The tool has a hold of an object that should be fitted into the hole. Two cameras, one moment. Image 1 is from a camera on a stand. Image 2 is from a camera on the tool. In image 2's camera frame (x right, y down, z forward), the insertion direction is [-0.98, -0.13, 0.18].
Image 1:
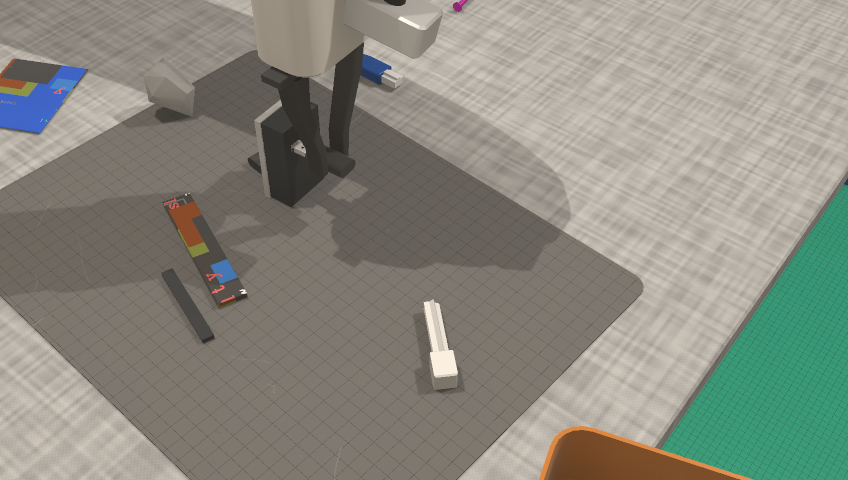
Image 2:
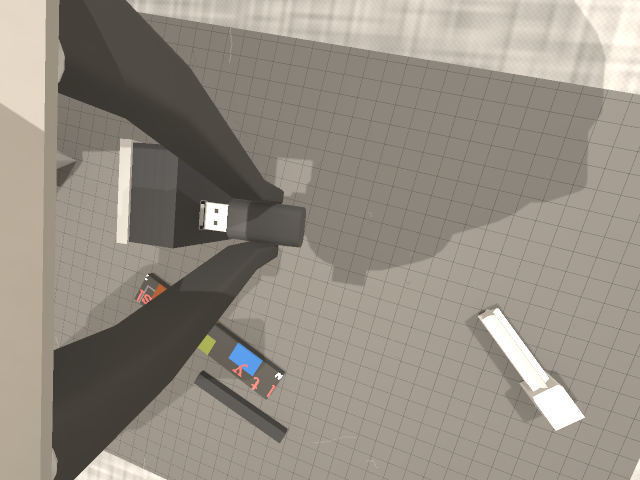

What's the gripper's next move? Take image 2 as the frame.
It's lined up and straight, so push it straight in.
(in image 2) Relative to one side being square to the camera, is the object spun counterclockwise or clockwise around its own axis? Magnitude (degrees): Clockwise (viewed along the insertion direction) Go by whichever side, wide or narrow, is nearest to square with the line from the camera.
counterclockwise, 4°
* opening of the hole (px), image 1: (296, 144)
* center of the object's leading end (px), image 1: (298, 145)
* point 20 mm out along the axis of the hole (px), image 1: (318, 154)
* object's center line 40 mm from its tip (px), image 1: (343, 166)
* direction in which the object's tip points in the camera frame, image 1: [-0.83, -0.41, 0.38]
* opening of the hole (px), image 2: (203, 215)
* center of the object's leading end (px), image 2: (207, 215)
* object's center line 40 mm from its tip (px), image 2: (293, 226)
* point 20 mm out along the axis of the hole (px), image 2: (244, 220)
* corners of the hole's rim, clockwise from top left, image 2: (200, 200), (207, 201), (205, 228), (199, 229)
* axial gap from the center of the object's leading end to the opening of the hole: 1.9 mm
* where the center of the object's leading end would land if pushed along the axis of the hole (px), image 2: (203, 215)
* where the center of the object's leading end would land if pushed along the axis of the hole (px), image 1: (296, 144)
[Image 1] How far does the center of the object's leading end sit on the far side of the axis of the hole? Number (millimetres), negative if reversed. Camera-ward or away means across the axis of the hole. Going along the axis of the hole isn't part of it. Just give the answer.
0.0
